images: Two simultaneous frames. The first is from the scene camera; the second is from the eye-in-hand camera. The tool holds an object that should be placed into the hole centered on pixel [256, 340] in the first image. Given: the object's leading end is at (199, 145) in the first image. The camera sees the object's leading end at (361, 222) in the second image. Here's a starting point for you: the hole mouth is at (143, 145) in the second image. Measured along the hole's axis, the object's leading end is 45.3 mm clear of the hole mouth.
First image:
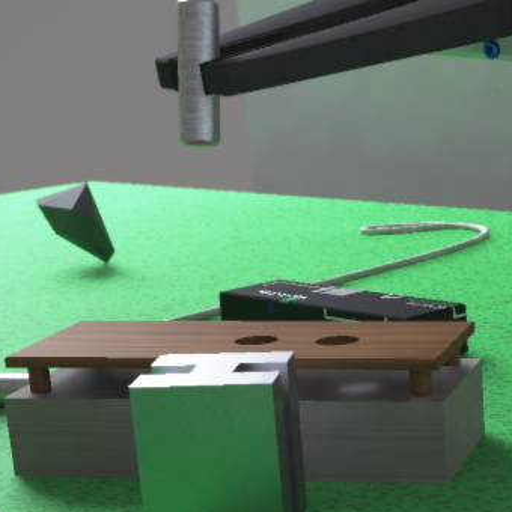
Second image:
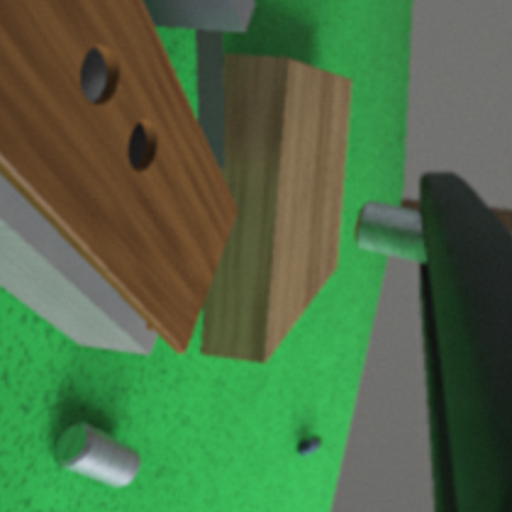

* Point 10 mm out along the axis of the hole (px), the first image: (252, 299)
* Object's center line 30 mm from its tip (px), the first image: (198, 13)
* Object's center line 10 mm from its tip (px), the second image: (408, 234)
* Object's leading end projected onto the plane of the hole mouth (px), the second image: (152, 200)
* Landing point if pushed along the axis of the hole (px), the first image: (218, 335)

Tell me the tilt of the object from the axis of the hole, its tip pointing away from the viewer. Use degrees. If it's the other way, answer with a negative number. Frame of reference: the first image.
-8

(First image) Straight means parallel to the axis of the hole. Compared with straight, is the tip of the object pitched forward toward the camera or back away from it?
The tip is pitched forward toward the camera.

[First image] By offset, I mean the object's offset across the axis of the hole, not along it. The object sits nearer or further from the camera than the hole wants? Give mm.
Further, 9.4 mm.

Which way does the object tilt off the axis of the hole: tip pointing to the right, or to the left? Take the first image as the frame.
Left

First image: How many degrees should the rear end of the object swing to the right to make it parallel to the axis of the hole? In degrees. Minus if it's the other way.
-5
